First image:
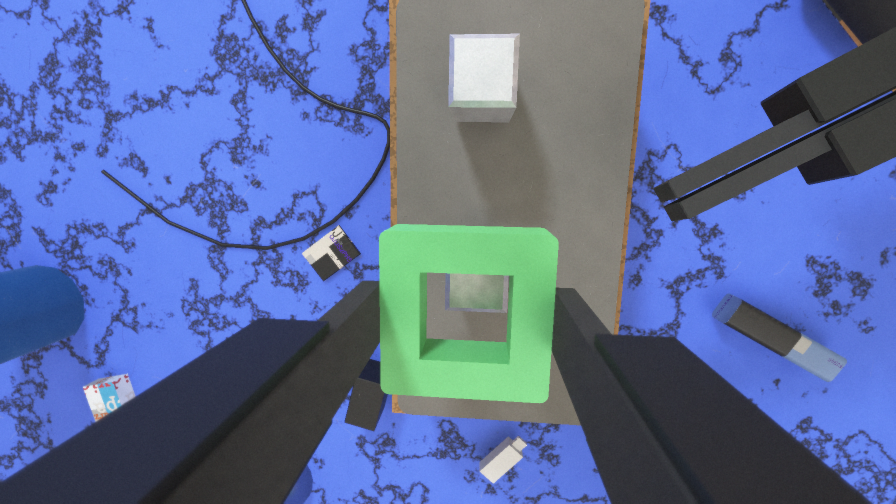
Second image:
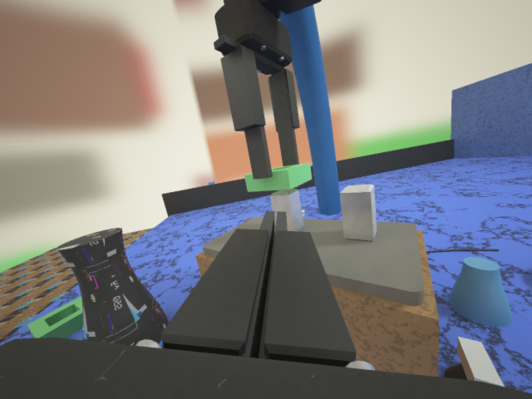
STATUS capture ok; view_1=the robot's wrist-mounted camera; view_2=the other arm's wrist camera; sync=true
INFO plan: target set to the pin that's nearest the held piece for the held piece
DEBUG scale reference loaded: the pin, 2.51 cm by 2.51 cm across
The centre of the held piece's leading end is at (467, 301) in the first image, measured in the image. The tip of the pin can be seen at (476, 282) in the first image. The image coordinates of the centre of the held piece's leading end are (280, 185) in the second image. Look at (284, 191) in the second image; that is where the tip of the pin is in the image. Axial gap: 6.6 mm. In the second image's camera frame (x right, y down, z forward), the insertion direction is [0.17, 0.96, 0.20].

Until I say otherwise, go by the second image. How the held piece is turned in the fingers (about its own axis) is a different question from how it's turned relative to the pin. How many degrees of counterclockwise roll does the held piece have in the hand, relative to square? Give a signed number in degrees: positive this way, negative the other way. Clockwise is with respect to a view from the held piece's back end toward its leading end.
0
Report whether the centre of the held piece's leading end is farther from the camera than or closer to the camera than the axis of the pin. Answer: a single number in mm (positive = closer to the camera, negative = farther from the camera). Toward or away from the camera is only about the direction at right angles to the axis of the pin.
-6.0
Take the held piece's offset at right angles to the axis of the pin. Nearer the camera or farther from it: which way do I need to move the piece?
Nearer the camera.
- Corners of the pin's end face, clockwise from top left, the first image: (450, 255), (504, 257), (502, 309), (449, 307)
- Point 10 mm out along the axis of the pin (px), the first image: (476, 289)
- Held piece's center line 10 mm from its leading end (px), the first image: (466, 309)
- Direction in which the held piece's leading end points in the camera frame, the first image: [0.09, -0.19, 0.98]
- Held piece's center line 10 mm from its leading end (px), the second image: (279, 177)
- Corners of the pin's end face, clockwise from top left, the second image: (272, 193), (281, 189), (296, 188), (287, 192)
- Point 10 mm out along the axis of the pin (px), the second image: (282, 182)
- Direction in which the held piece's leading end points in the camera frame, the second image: [0.17, 0.96, 0.20]
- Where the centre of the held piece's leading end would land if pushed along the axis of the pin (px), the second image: (281, 190)
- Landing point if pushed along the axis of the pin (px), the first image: (467, 297)
